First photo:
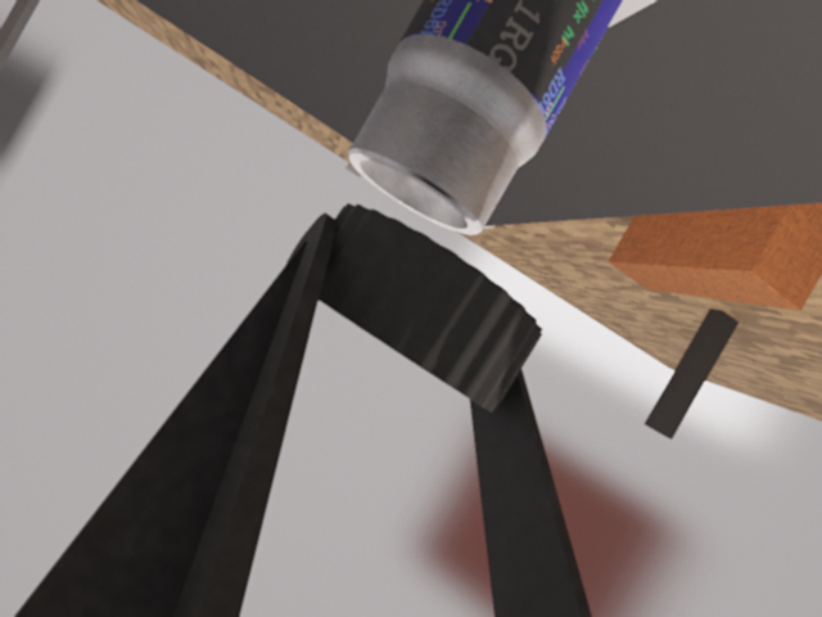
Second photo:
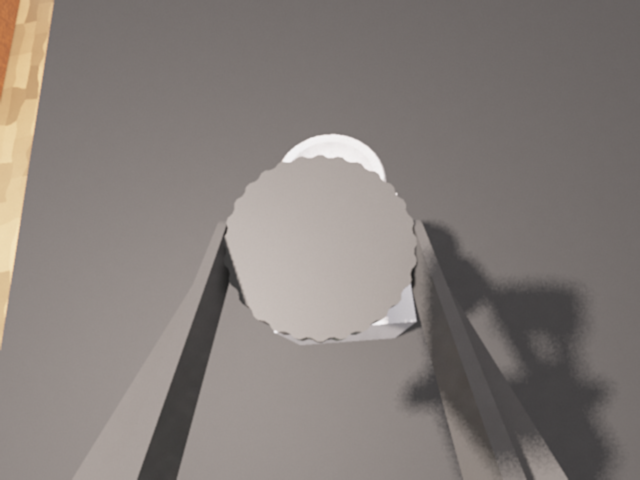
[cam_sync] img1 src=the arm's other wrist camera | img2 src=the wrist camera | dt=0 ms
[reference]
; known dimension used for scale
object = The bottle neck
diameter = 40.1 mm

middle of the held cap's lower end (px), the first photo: (440, 274)
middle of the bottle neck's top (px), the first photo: (413, 196)
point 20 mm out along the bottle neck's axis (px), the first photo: (376, 262)
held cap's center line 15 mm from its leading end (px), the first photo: (399, 337)
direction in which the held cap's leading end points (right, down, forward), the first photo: [0.55, -0.83, 0.08]
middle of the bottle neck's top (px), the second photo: (329, 180)
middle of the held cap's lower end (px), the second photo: (319, 258)
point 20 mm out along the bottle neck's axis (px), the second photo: (325, 148)
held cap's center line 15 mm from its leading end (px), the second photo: (320, 243)
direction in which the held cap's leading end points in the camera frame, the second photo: [-0.01, 0.29, 0.96]
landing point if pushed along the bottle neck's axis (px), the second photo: (324, 273)
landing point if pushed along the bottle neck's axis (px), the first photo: (482, 200)

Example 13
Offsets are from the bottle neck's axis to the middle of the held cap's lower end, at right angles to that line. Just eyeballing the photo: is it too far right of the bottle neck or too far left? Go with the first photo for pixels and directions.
It's too far right.

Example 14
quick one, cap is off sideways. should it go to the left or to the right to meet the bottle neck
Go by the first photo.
to the left

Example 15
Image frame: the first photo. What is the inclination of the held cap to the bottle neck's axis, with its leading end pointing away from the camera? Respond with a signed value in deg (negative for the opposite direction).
4

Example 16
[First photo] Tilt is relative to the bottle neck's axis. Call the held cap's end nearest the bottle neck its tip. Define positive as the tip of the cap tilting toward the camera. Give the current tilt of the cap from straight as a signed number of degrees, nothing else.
-4

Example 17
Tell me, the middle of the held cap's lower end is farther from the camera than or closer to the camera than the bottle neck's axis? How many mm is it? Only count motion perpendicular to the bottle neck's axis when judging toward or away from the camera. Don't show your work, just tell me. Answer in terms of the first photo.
closer, 31.0 mm

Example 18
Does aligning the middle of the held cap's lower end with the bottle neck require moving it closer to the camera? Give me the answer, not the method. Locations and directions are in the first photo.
no

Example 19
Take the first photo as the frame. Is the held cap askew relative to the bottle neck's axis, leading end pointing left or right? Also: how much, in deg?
right, 4°

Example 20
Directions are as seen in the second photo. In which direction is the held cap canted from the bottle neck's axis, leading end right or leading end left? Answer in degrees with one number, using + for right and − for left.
-5

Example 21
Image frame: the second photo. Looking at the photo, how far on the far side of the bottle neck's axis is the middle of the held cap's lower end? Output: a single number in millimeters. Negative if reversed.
-33.2
